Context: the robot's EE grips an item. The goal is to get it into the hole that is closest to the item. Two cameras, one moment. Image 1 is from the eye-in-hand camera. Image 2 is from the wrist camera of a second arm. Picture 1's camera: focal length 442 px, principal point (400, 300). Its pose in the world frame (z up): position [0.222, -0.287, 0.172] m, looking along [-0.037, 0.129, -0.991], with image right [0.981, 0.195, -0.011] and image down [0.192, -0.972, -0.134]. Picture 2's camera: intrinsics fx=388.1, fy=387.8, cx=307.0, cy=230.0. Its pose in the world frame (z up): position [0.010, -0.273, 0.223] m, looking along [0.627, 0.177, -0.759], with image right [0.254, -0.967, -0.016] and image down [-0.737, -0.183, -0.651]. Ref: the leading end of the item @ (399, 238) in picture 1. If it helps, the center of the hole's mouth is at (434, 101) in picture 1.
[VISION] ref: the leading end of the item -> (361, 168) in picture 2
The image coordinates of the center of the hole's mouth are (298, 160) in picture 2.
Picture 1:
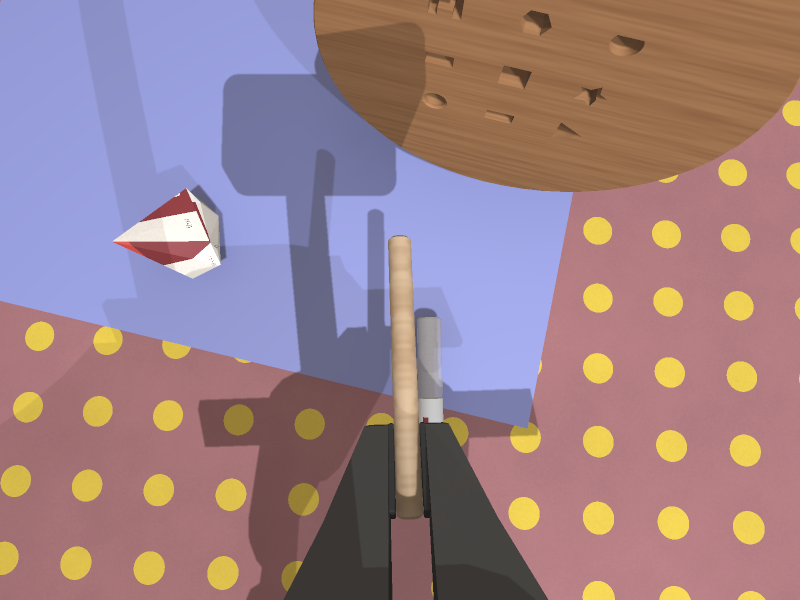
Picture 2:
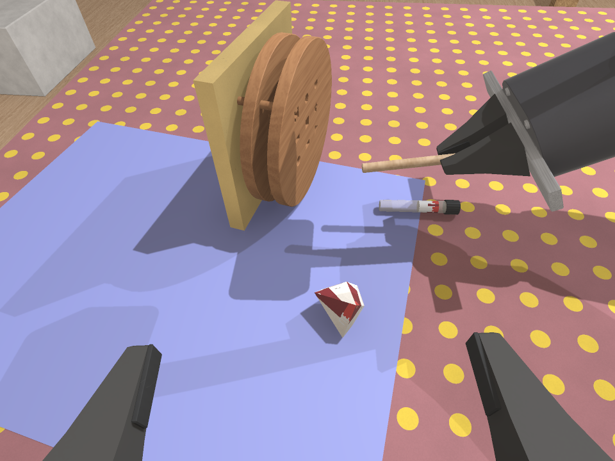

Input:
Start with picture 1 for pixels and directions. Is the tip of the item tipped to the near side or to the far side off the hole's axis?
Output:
Far side

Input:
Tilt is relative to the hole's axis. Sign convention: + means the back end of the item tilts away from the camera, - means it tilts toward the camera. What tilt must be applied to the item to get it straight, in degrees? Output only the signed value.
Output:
+10

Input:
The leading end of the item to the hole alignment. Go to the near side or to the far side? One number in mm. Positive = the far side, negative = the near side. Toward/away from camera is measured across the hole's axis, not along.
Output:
3.8

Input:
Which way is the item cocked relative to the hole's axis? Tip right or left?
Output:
Left

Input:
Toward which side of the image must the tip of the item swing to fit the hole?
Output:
Right
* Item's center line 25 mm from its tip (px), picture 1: (402, 325)
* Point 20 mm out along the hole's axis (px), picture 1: (417, 162)
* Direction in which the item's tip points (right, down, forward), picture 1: [-0.04, -0.96, 0.27]
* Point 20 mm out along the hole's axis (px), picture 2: (325, 166)
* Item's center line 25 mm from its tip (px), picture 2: (399, 164)
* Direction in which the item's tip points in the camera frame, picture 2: [-0.99, 0.09, 0.13]
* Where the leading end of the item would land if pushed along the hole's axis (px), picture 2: (298, 155)
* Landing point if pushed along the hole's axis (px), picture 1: (439, 94)
